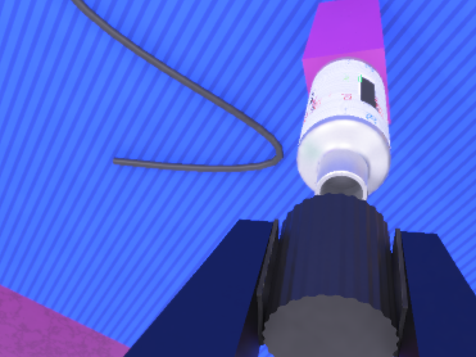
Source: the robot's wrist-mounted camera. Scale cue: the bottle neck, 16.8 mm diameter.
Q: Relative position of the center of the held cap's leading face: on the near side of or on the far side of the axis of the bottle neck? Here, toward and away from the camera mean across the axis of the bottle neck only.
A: Near side

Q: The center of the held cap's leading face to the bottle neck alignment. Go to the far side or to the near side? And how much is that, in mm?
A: 22.3 mm to the far side

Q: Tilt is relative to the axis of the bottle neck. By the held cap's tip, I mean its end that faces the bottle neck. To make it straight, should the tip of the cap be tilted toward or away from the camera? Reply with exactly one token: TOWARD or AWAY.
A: AWAY

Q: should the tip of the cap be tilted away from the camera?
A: yes
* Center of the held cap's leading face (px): (334, 236)
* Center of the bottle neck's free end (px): (341, 194)
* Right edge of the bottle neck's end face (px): (368, 195)
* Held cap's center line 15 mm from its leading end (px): (332, 290)
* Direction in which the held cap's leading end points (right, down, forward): [0.08, -0.59, 0.80]
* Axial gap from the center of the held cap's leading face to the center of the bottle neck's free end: 49.1 mm
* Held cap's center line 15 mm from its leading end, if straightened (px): (331, 287)
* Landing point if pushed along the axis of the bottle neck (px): (342, 130)
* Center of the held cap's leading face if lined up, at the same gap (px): (334, 310)
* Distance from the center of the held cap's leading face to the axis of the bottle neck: 22.3 mm
